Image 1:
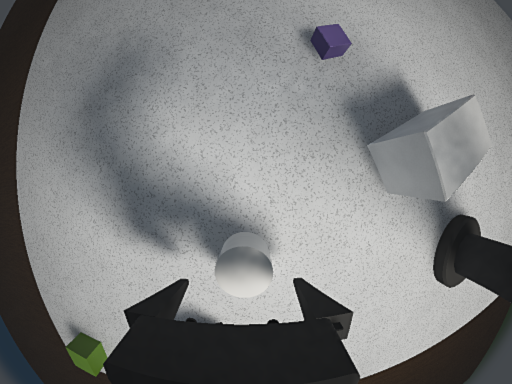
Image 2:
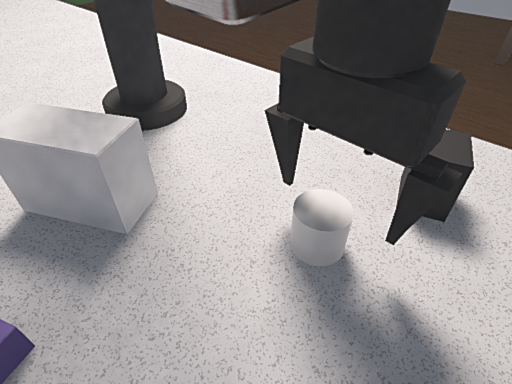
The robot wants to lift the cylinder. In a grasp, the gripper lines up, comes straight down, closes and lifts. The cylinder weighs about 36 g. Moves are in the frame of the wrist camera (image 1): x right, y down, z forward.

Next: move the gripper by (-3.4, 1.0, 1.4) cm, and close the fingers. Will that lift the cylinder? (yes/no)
no
